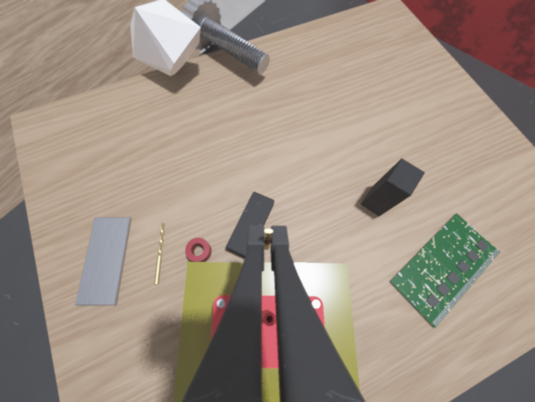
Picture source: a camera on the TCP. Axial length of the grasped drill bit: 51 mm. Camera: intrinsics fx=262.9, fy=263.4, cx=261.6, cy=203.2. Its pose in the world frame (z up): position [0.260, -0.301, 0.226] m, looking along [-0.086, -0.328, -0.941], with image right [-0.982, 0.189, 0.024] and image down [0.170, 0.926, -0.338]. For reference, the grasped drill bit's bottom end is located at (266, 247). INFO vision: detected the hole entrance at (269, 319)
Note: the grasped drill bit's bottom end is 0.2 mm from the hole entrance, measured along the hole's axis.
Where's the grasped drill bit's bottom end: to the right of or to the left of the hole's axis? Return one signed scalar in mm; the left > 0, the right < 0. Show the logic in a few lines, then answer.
Leading end at (266, 247), hole at (269, 319)
Gap along the axis ≈ 0.2 mm
Pushed straight in, it lands at (266, 247)
Its miss has a component of 2.5 px to the left
Scale that way ≈ 1.69 px/mm
Offset = 2.5 / 1.69 = 1.5 mm
Answer: 1.5
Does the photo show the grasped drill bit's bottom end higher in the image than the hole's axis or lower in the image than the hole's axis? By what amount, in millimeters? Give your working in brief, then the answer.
Leading end at (266, 247), hole at (269, 319)
Gap along the axis ≈ 0.2 mm
Pushed straight in, it lands at (266, 247)
Its miss has a component of 71.4 px toward the top of the picture
Scale that way ≈ 1.77 px/mm
Offset = 71.4 / 1.77 = 40.3 mm
Answer: higher, 40.3 mm
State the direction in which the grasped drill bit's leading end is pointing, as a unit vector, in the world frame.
[-0.03, -0.04, -1.00]
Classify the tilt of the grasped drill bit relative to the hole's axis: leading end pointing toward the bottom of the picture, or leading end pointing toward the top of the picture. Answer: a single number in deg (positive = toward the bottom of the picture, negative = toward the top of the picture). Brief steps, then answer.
Leading end at (266, 247)
50 mm back along its center line: (268, 231)
If it were straight, that would be at (271, 226)
The difference has a component of 4.7 px toward the bottom of the picture
At about 2.24 px/mm, that's 4.7 / 2.24 = 2.1 mm
Its tail end leans asin(2.1 / 50) = 2° that way, so its leading end points toward the top of the picture
Answer: -2
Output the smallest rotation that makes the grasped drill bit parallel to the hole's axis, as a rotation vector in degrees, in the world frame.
[2, -2, 0]
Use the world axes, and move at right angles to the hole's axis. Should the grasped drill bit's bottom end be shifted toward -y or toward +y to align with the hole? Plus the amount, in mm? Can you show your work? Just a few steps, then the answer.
Move to the right ≈ 1.5 mm, along [-0.98, 0.19, 0.00]
Move toward the bottom of the picture ≈ 40.4 mm, along [0.19, 0.98, 0.00]
y: 1.5 × 0.19 + 40.4 × 0.98 = 39.9 mm
Answer: +y, 39.9 mm
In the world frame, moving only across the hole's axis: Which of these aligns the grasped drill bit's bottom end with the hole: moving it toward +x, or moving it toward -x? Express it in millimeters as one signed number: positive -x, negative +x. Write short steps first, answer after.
Move to the right ≈ 1.5 mm, along [-0.98, 0.19, 0.00]
Move toward the bottom of the picture ≈ 40.4 mm, along [0.19, 0.98, 0.00]
x: 1.5 × -0.98 + 40.4 × 0.19 = 6.2 mm
Answer: -6.2
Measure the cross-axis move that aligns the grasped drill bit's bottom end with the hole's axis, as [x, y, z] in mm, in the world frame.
[6.2, 39.9, 0.0]
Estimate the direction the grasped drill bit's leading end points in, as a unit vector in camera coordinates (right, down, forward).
[0.00, 0.30, 0.95]
